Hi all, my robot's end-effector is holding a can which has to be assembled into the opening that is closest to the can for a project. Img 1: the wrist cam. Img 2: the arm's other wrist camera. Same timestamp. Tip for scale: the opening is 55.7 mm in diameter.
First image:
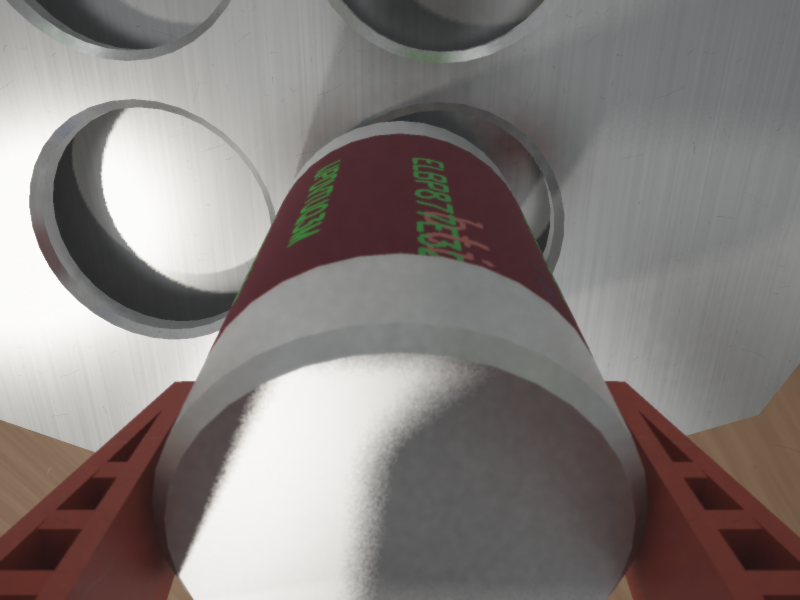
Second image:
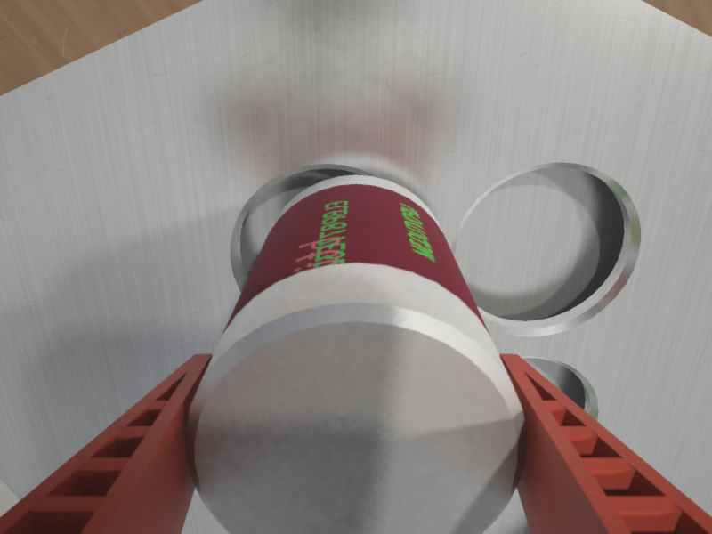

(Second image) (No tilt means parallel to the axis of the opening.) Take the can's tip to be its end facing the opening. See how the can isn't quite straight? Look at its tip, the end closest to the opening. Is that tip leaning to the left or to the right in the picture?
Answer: Right

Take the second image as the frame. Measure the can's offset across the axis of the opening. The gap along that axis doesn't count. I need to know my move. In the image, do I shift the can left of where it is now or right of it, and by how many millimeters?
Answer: Left of it, 8.5 mm

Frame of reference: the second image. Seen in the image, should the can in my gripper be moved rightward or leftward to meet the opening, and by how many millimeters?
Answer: Leftward, 8.5 mm

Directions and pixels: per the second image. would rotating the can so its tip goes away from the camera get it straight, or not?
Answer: no

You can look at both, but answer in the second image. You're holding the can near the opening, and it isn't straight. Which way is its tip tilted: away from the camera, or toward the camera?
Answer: away

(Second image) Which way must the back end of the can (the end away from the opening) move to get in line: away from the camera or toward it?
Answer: Away from the camera
